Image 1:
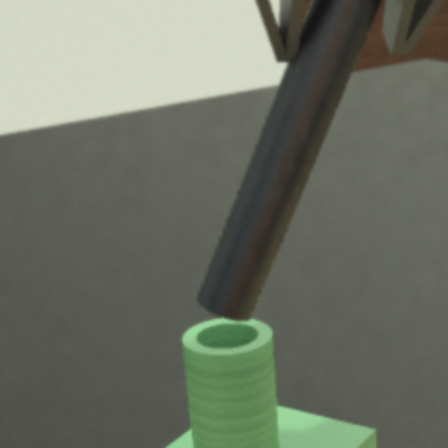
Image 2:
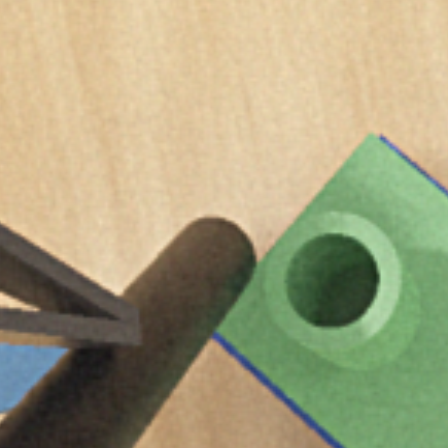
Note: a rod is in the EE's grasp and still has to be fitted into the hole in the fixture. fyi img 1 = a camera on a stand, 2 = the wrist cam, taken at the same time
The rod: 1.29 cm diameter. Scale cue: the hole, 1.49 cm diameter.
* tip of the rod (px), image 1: (223, 307)
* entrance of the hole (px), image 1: (227, 335)
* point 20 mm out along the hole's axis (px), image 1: (220, 256)
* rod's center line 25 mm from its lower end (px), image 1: (264, 204)
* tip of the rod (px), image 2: (214, 258)
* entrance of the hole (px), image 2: (331, 280)
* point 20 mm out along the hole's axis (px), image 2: (312, 261)
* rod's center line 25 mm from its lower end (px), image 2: (171, 310)
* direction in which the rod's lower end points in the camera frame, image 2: [0.26, -0.42, 0.87]
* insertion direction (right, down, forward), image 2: [0.26, -0.01, 0.97]
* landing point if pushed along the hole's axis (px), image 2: (233, 272)
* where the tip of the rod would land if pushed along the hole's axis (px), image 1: (228, 364)

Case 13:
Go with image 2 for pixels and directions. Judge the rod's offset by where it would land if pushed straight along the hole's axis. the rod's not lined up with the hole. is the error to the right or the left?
to the left

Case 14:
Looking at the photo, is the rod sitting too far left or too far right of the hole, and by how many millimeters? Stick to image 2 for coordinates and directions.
Too far left, 16 mm

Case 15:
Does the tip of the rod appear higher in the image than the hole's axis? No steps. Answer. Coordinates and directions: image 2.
yes

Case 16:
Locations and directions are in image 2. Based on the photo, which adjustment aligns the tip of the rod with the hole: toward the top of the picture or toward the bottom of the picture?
down

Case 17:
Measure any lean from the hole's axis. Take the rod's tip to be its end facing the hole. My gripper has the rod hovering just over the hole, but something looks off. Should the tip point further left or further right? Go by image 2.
Further left.

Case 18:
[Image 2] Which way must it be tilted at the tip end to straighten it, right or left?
left

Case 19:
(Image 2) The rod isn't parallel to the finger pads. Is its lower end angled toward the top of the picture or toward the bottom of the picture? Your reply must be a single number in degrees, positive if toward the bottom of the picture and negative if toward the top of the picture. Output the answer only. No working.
-24.2

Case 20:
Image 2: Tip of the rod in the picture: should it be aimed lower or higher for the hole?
lower

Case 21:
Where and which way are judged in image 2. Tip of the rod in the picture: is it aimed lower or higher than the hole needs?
higher
